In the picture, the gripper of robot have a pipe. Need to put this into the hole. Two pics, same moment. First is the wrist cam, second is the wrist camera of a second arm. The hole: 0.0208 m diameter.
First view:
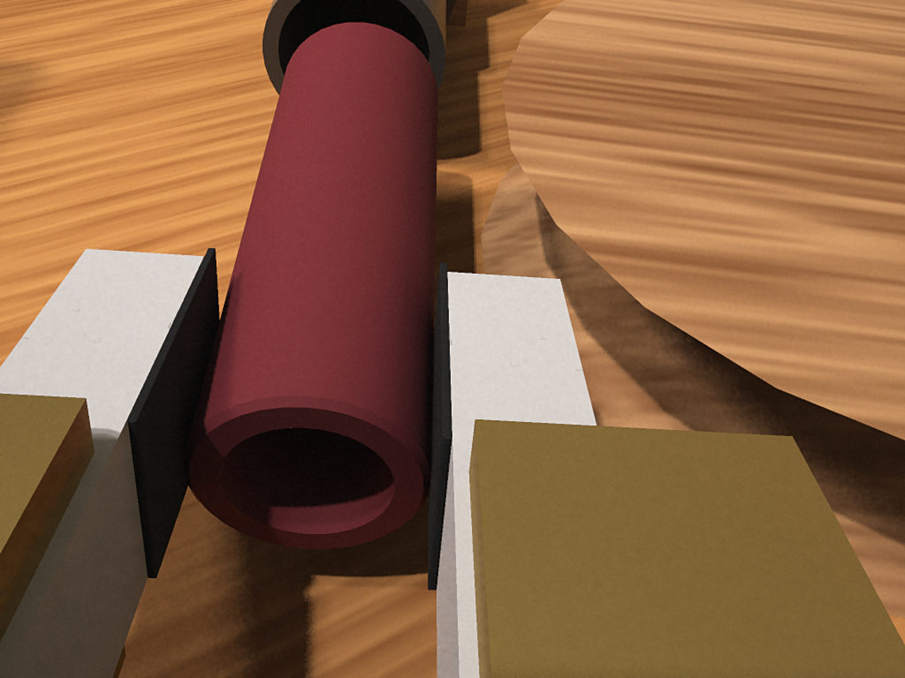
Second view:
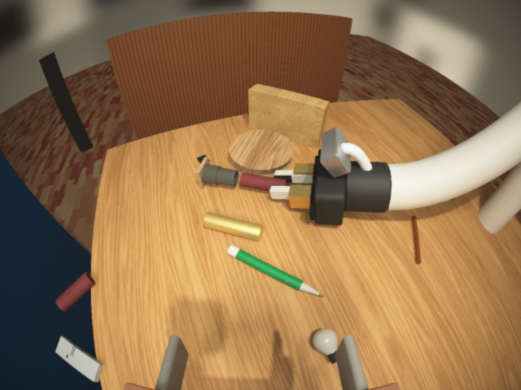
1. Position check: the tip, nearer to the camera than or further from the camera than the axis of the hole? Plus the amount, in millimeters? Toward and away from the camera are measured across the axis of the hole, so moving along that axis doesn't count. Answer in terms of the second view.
further, 2.0 mm

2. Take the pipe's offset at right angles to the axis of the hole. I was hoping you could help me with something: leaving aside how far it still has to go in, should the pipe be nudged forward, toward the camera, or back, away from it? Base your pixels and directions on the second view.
forward
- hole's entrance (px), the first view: (354, 57)
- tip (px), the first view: (361, 95)
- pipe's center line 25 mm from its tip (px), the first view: (345, 207)
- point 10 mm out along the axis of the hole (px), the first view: (348, 94)
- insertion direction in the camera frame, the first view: [0.00, -0.70, 0.72]
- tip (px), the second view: (241, 179)
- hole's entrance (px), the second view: (236, 178)
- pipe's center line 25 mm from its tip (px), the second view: (258, 182)
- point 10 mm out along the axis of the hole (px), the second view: (242, 179)
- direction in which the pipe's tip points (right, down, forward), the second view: [-0.97, -0.18, 0.14]
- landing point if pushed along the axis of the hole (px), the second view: (236, 178)
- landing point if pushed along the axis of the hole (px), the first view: (365, 67)
